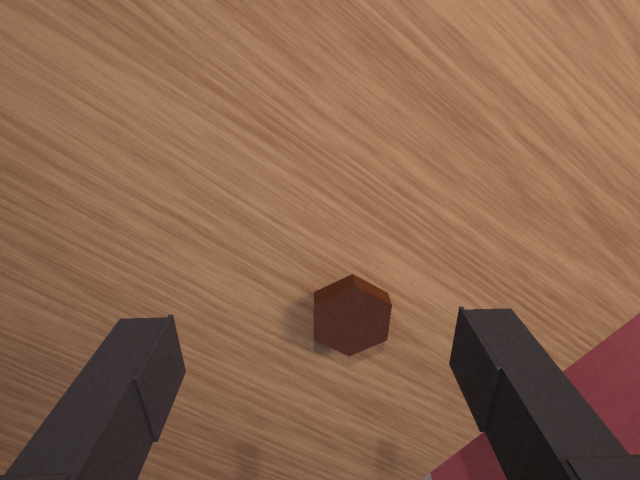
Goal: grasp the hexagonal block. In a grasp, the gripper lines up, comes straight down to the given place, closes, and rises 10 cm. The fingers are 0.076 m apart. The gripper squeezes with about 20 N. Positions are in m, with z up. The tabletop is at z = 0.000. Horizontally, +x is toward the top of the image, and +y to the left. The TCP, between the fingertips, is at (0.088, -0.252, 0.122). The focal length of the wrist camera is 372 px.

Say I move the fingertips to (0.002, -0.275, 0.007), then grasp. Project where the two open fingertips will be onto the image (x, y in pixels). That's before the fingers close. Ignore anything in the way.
(292, 325) and (407, 322)

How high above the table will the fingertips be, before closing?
0.007 m

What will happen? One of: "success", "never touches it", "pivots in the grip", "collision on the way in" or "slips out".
success

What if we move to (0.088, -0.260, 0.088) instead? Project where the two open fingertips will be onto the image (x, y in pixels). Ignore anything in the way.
(232, 278) and (442, 273)

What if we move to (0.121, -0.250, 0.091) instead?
(189, 194) and (430, 189)
